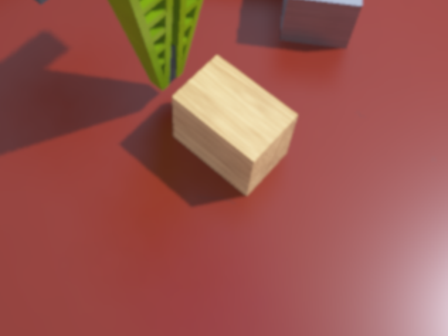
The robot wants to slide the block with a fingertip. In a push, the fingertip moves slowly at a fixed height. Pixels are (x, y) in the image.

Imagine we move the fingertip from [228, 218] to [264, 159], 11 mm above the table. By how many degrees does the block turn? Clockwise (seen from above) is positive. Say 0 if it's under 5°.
-41
